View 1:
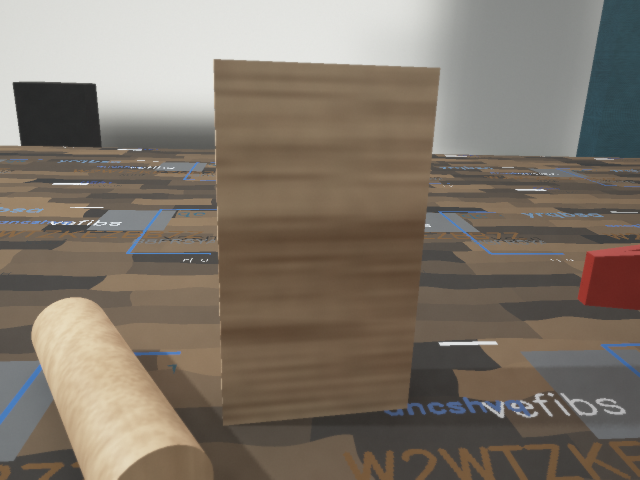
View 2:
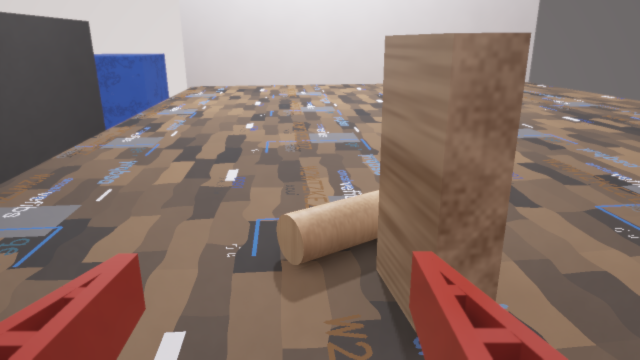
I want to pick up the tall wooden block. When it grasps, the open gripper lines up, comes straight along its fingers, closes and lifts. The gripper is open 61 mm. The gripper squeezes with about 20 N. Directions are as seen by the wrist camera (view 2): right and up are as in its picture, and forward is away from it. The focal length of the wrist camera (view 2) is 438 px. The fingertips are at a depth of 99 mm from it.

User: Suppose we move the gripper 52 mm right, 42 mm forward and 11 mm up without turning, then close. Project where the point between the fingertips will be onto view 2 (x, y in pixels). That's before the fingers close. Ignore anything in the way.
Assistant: (451, 217)

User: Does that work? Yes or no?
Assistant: No

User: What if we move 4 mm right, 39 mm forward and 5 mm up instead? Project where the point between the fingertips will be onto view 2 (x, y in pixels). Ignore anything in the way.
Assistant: (301, 236)

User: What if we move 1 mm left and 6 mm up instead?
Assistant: (270, 252)
